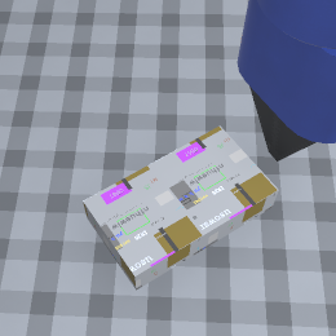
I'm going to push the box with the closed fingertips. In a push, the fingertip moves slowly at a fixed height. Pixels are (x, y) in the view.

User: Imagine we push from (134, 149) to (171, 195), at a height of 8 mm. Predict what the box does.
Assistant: It slides along with almost no turn.
